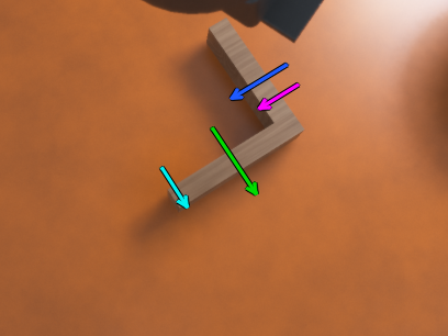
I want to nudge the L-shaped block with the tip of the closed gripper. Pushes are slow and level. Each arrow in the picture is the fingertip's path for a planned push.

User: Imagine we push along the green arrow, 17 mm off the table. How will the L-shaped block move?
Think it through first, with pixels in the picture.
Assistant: The push goes from (212, 128) to (255, 193).
In the picture, it goes mostly down.
The center of mass is at (240, 123).
The push's line passes left of the center of mass.
Pushing down, left of the center of mass, turns it counterclockwise.
Answer: It slides, and turns counterclockwise by about 25° (seen from above).
